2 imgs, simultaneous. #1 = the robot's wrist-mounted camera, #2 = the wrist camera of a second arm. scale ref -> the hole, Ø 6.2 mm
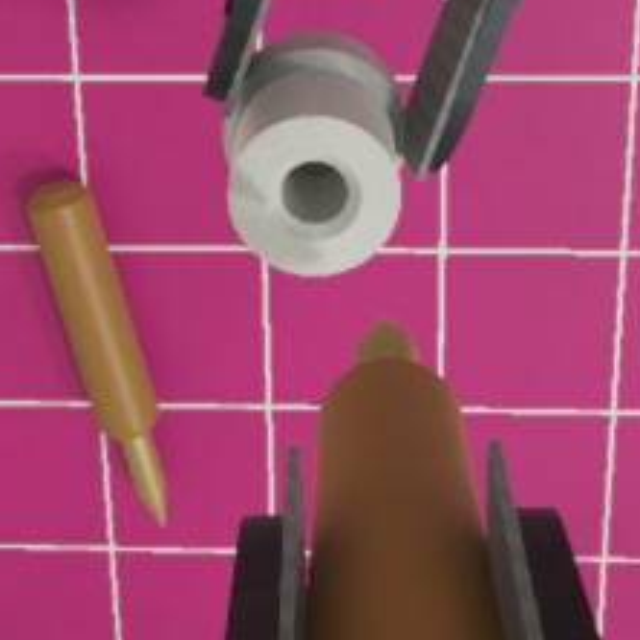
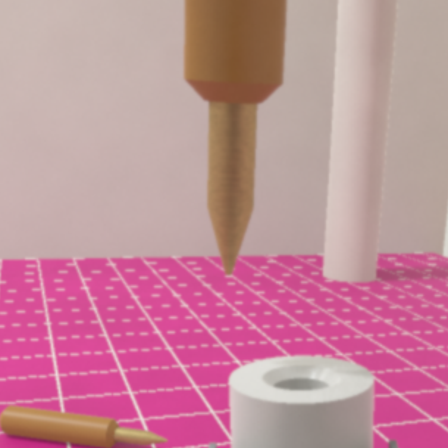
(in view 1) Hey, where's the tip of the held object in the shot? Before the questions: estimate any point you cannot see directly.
(383, 320)
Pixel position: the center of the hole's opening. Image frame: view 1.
(314, 197)
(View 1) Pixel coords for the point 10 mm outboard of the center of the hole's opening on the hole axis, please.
(313, 244)
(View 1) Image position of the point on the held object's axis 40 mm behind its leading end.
(399, 577)
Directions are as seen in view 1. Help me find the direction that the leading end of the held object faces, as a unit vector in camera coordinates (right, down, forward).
[0.03, -0.24, 0.97]
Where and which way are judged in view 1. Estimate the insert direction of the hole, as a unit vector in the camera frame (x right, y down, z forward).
[0.00, -0.36, 0.93]
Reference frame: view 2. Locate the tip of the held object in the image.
(228, 274)
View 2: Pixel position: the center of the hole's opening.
(301, 377)
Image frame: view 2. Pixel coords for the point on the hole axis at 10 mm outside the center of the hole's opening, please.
(300, 286)
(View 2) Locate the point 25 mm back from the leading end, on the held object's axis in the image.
(235, 34)
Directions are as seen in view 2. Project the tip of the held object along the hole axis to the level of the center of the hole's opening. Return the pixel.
(231, 365)
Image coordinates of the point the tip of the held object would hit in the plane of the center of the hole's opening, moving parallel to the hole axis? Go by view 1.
(378, 265)
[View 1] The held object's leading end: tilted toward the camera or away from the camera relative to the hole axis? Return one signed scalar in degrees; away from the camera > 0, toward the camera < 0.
8
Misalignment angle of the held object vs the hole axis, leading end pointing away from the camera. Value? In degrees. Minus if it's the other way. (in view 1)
8
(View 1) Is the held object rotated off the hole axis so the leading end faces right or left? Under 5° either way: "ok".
ok
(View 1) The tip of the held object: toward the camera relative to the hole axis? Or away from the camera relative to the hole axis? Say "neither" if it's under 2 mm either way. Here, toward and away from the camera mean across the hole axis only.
Away
